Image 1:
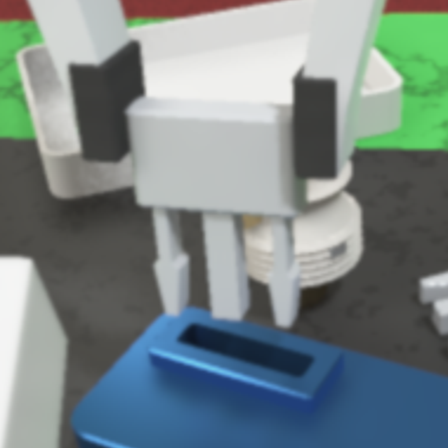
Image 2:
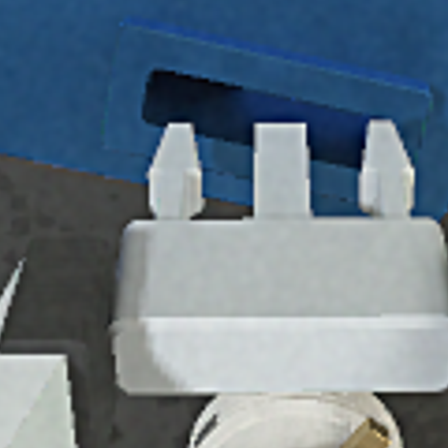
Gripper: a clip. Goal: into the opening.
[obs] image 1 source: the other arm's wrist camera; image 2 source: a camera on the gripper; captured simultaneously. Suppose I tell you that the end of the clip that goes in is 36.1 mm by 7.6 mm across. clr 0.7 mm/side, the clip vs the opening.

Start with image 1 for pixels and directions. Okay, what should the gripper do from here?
Swing the clip's rear end 2° left and 9° closer to the camera, pivoting on its leading end. Twist it 13° clockwise, as seen from its rear end. Shift the clip 2.1 mm right and 1.0 mm closer to the camera. Then slide it straight in.
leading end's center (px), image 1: (231, 313)
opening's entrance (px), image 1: (244, 349)
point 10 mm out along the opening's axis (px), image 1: (240, 318)
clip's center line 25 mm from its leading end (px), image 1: (223, 220)
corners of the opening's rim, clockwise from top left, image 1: (191, 321), (317, 357), (301, 378), (173, 341)
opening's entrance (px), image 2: (265, 121)
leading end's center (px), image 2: (280, 145)
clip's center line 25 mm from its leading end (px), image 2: (282, 235)
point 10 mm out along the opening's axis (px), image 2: (264, 141)
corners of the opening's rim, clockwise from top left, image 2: (149, 66), (391, 119), (377, 174), (139, 122)
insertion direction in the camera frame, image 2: [0.00, -0.44, 0.90]
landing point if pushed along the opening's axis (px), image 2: (280, 121)
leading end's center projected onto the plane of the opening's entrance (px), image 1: (235, 347)
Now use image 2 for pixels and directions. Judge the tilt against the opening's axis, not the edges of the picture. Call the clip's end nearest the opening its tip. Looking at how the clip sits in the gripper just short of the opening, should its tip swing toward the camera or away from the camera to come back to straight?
Its tip should swing 9° away from the camera.
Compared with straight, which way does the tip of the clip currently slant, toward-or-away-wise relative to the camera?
Toward the camera
